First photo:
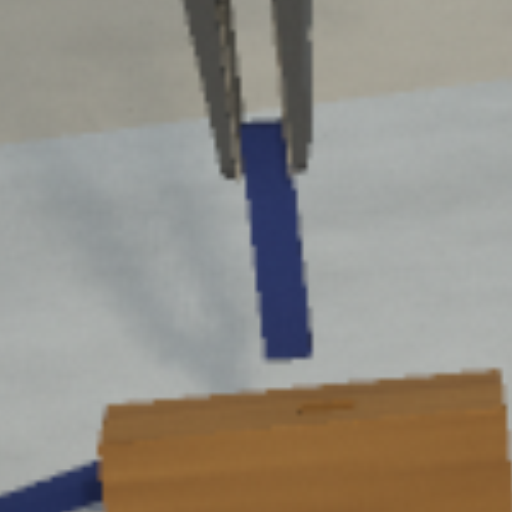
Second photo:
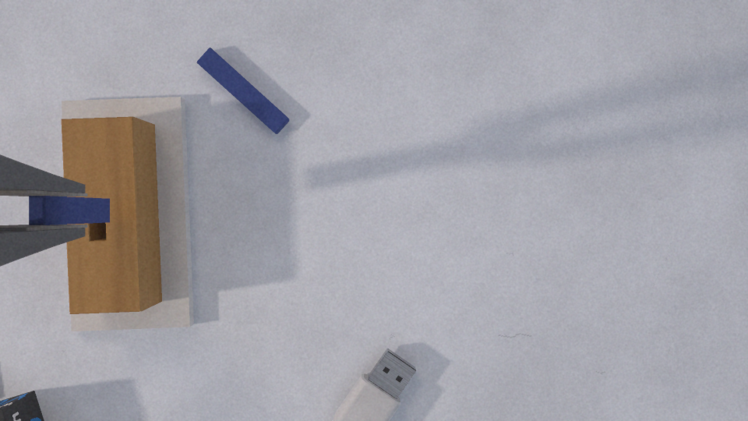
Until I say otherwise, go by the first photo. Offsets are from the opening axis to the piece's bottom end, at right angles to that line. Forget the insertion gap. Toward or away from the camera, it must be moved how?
Toward the camera

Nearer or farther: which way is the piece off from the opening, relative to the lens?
Farther

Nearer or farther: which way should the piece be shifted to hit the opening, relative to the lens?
Nearer

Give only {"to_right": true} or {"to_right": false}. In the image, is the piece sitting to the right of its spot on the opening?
{"to_right": false}

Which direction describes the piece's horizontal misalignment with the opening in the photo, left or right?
Left
